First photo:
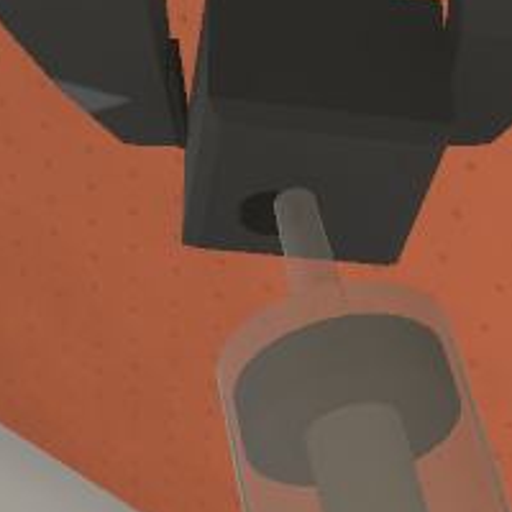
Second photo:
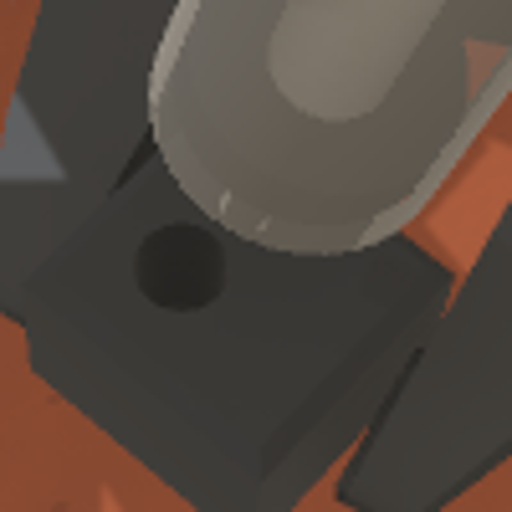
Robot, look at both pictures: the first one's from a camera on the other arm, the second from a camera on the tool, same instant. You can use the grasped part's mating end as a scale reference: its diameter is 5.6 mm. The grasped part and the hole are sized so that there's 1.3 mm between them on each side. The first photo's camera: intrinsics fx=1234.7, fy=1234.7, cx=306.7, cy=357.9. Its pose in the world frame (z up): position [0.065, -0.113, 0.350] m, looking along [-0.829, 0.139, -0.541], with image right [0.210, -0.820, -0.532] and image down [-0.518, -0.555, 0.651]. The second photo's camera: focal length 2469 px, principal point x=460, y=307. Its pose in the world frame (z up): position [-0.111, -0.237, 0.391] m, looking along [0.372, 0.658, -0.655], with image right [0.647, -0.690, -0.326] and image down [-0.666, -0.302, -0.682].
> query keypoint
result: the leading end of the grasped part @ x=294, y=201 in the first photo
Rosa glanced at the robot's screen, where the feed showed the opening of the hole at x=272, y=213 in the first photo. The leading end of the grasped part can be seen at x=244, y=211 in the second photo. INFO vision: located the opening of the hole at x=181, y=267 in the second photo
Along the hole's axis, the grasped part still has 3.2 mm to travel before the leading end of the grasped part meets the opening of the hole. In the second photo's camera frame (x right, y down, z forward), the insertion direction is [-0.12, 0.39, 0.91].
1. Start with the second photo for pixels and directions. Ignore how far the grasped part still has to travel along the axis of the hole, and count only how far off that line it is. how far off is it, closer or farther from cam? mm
farther, 4.2 mm

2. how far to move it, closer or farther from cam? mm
closer, 4.2 mm

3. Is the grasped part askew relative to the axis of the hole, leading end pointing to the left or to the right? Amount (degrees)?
left, 10.1°

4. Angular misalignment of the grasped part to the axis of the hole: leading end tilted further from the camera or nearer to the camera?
further

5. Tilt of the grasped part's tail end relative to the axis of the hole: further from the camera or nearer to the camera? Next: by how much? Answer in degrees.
nearer, 2.3°
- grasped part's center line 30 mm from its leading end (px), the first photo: x=353, y=432
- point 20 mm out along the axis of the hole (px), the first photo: x=274, y=361
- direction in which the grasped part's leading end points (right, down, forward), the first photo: [-0.20, -0.81, 0.55]
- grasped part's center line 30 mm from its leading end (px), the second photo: x=331, y=60
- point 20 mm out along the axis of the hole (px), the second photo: x=186, y=162
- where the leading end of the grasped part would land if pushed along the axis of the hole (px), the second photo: x=243, y=226
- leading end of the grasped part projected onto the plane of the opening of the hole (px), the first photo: x=293, y=179

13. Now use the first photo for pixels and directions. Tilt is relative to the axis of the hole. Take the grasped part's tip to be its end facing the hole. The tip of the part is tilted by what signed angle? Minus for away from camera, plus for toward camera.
-2.7°

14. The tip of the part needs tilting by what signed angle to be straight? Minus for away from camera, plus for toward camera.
+2.7°
